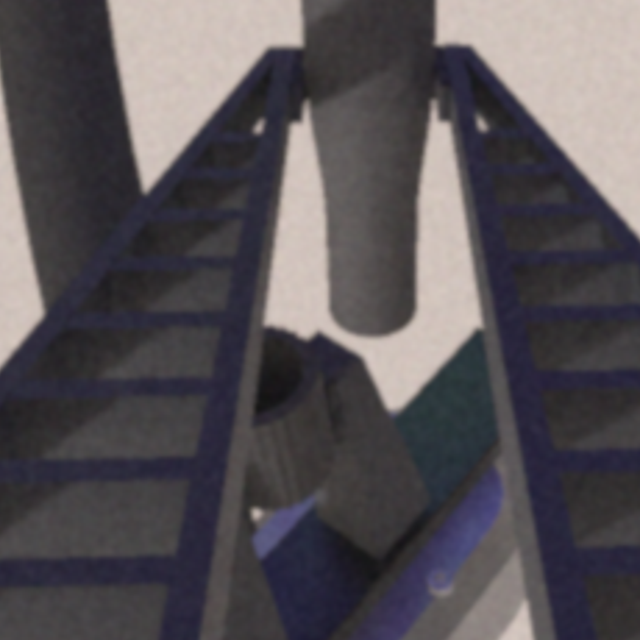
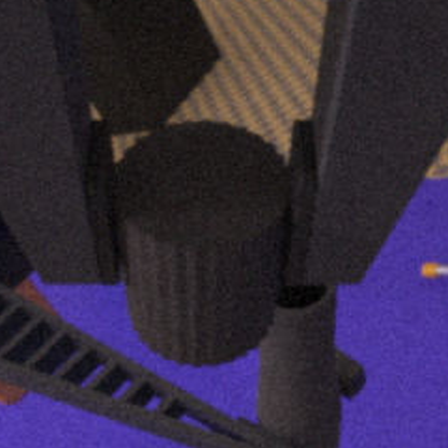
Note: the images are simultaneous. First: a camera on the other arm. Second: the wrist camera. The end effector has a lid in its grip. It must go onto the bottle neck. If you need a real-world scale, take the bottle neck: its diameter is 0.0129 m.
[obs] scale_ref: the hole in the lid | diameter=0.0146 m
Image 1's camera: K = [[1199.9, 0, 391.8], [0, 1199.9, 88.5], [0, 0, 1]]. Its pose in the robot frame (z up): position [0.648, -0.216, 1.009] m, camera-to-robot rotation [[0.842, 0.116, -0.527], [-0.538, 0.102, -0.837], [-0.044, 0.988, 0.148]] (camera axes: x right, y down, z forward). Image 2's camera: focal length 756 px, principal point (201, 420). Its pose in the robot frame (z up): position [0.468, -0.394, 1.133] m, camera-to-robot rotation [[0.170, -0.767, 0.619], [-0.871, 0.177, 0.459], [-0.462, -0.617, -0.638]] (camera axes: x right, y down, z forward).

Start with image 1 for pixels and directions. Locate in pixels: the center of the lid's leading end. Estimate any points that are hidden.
(255, 374)

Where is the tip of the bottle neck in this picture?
(372, 307)

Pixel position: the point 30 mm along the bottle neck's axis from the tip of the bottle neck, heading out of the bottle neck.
(374, 446)

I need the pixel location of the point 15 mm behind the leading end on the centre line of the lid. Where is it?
(270, 434)

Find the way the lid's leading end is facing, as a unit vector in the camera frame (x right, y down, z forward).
[-0.09, -0.78, -0.62]

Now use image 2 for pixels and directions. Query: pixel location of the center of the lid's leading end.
(201, 306)

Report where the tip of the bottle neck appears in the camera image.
(294, 281)

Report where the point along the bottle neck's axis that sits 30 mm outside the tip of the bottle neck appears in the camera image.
(289, 116)

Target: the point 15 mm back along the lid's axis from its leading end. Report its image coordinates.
(201, 223)

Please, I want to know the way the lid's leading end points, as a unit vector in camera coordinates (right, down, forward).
[0.00, 0.49, 0.87]

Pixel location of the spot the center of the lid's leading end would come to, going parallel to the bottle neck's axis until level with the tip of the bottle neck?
(212, 357)

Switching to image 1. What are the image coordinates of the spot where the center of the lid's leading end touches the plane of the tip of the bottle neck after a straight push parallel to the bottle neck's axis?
(250, 315)

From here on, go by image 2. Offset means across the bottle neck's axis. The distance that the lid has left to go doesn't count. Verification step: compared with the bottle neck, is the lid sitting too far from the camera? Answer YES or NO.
NO

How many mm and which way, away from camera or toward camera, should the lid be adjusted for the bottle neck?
11.9 mm away from the camera.

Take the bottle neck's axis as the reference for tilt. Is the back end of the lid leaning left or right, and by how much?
Right, 7°

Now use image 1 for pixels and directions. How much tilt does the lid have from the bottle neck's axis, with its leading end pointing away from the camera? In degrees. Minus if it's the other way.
-5

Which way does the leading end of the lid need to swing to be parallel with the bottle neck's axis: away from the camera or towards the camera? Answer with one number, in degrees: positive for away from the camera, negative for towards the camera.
5

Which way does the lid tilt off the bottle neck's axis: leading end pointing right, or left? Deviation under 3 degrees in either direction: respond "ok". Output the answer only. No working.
left

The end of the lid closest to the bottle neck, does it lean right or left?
It leans left.
